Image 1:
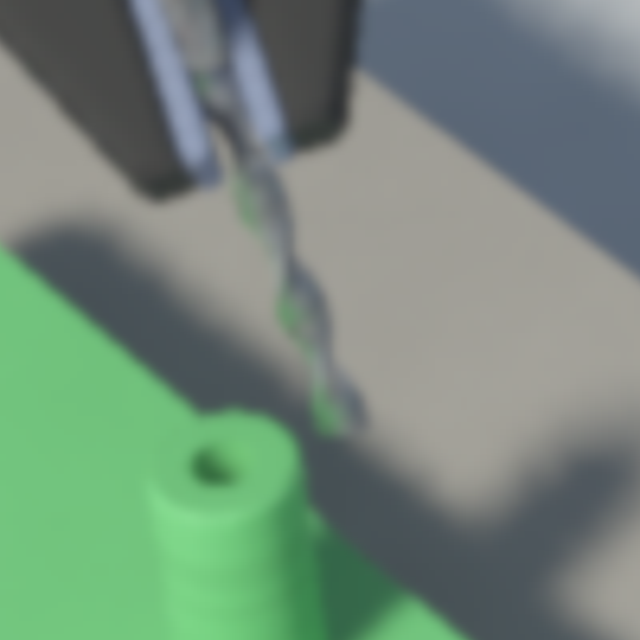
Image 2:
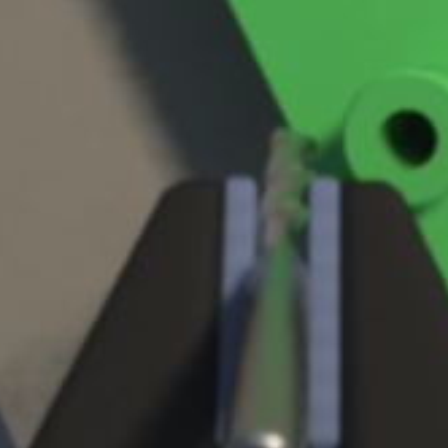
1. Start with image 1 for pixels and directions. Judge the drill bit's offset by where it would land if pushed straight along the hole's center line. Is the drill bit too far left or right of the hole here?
right
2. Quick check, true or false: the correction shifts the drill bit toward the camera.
True
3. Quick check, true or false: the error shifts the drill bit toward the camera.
False
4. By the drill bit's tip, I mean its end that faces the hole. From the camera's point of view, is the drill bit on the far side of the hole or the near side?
The far side
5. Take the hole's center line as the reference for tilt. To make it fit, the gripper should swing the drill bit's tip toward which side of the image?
Left
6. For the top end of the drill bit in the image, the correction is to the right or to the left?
right
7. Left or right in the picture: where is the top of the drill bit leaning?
Left
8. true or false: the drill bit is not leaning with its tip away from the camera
true
